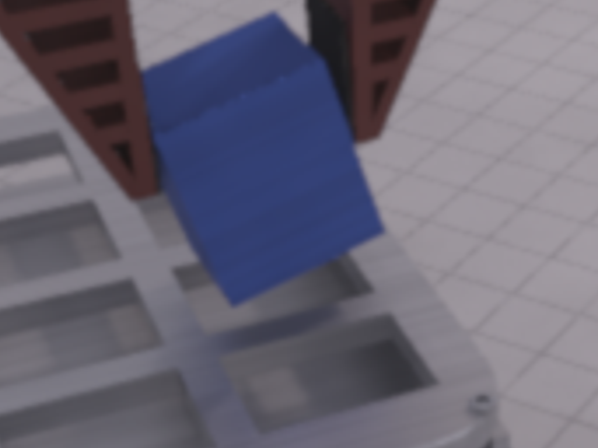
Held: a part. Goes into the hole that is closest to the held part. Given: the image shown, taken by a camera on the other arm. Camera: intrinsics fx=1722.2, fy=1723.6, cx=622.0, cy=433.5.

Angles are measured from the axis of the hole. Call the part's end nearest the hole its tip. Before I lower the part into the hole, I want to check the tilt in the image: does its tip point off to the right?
Yes
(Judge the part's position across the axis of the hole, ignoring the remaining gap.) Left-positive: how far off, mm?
-3.3 mm
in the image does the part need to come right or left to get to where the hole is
left
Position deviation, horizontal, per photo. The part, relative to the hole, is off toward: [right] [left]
Right
